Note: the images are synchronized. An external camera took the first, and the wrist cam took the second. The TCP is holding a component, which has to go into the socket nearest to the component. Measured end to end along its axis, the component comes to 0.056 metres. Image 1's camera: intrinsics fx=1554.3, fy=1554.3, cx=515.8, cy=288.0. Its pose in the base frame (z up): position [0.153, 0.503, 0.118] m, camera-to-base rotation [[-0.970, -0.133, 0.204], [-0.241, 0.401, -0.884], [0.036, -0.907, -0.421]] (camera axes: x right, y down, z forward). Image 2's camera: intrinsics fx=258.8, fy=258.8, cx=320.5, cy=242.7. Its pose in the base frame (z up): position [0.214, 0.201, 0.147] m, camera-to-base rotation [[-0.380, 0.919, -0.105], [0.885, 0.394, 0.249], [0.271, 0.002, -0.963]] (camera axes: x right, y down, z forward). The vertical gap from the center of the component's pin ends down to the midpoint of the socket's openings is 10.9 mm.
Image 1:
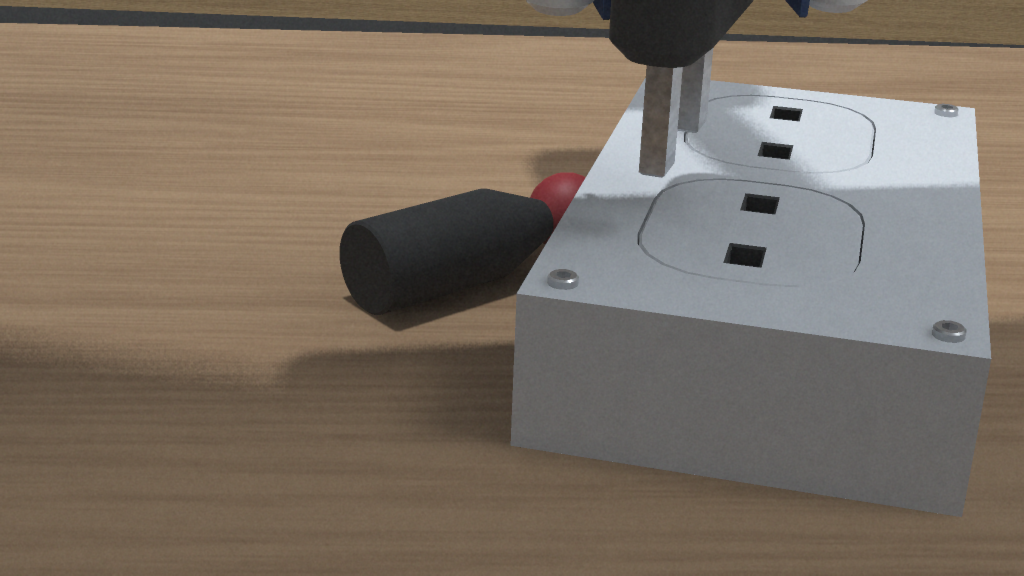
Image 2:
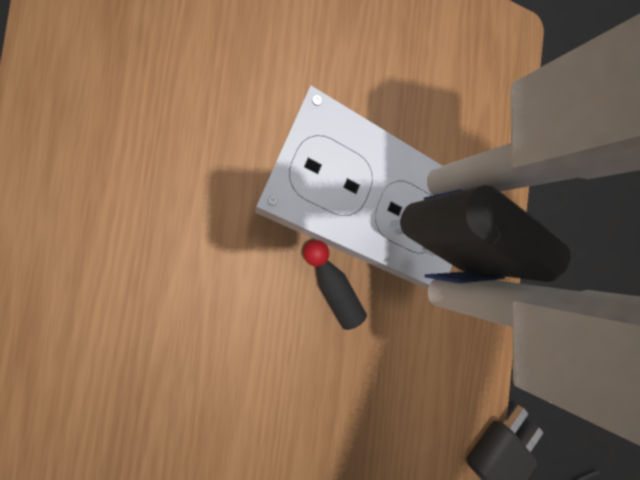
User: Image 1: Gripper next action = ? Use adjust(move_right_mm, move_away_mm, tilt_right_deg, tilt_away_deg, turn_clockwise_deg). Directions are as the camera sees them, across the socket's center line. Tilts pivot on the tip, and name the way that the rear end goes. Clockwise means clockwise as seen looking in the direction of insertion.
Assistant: adjust(13.5, -3.8, 0, 0, -5)
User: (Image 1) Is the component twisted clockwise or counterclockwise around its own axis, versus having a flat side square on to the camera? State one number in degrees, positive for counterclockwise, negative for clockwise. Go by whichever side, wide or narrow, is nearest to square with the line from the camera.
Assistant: -12.3
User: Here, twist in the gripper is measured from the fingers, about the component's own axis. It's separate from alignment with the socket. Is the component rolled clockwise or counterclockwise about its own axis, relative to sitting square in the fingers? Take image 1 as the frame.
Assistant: clockwise
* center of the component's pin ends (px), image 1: x=674, y=147
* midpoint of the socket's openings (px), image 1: x=753, y=228
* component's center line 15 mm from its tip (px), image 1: x=681, y=55
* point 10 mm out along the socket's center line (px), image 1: x=759, y=168
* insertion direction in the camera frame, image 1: [-0.04, 0.91, 0.42]
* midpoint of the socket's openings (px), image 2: x=411, y=217
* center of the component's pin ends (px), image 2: x=410, y=238
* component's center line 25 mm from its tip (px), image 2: x=448, y=237
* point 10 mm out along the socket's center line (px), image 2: x=423, y=215
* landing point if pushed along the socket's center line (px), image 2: x=398, y=238
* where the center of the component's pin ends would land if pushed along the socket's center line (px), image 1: x=668, y=211
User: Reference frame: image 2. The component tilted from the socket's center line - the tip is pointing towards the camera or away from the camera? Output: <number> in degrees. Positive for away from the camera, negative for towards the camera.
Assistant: -0.2
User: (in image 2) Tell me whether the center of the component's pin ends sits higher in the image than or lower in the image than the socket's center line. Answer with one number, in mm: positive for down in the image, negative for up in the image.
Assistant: 10.9
